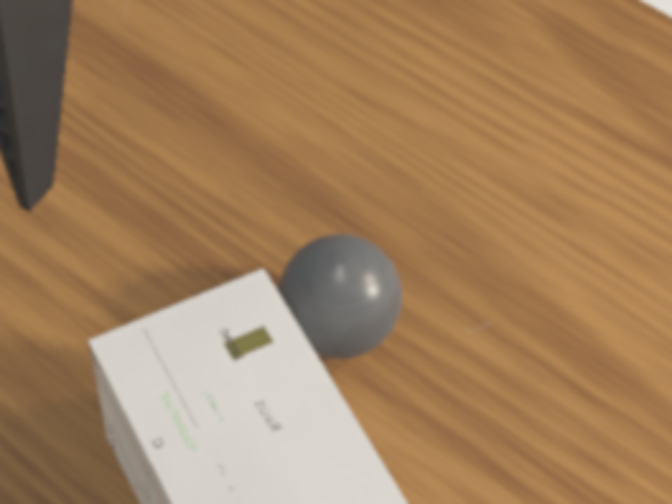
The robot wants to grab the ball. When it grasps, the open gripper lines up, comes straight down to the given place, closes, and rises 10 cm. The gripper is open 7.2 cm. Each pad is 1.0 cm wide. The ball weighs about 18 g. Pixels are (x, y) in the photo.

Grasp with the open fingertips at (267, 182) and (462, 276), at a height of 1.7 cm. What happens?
The fingers miss it, and close on air.
